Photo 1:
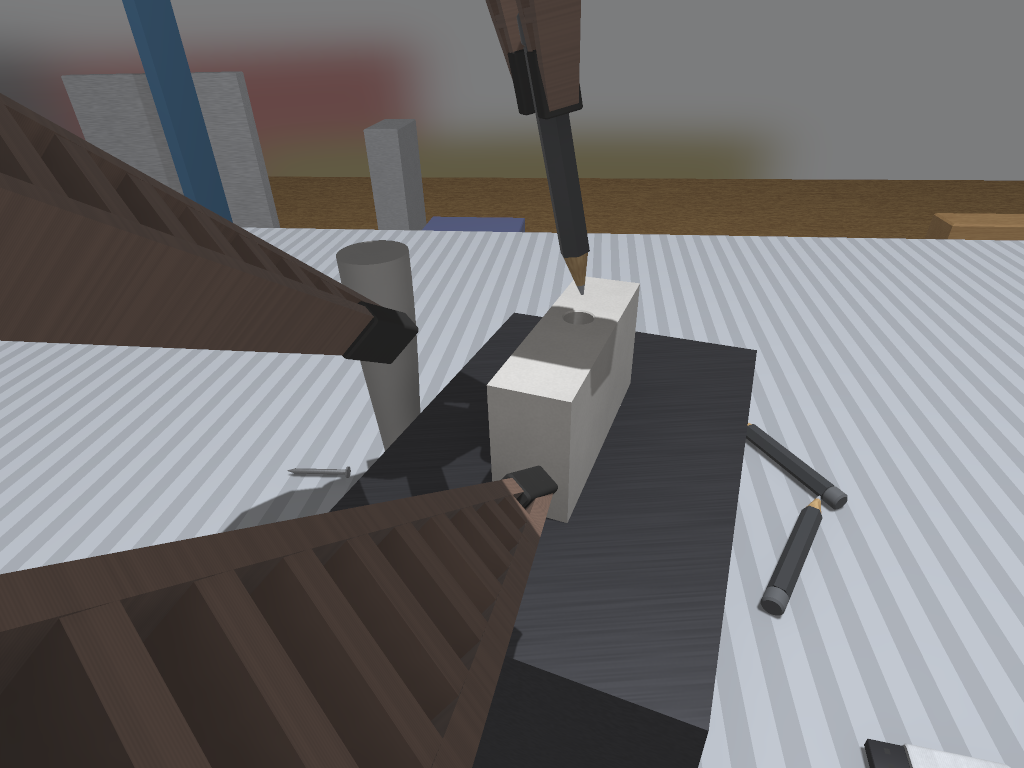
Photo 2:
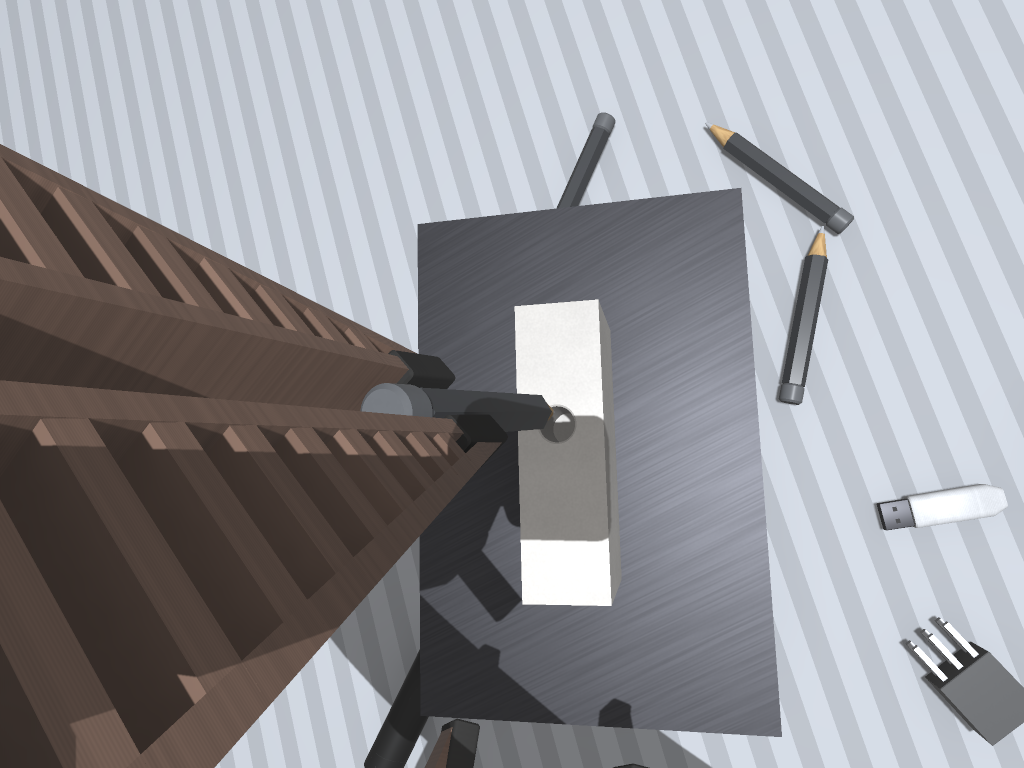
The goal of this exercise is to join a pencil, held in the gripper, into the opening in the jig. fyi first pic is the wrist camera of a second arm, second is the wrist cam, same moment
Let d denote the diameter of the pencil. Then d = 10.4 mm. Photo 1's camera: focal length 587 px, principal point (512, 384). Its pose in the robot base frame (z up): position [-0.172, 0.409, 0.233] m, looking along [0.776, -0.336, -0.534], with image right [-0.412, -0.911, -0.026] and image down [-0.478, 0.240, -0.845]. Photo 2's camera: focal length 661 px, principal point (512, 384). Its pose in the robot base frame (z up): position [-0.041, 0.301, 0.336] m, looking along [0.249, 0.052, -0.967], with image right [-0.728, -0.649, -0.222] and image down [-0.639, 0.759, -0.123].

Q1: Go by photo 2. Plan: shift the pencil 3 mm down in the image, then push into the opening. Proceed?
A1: No. Swing the pencil's tail end 9.8° right and 4.6° up in the image, pivoting on its leading end. Then make that move, and guide it straight in.
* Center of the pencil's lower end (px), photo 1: (582, 294)
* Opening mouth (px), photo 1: (578, 317)
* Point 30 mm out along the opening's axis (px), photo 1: (581, 234)
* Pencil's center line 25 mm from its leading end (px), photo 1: (570, 225)
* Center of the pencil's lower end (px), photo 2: (553, 412)
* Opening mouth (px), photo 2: (556, 424)
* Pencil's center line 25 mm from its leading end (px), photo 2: (520, 412)
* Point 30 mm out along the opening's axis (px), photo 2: (538, 416)
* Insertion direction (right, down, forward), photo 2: [0.22, 0.12, 0.97]
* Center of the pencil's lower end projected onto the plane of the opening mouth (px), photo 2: (557, 414)
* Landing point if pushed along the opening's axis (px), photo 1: (581, 313)
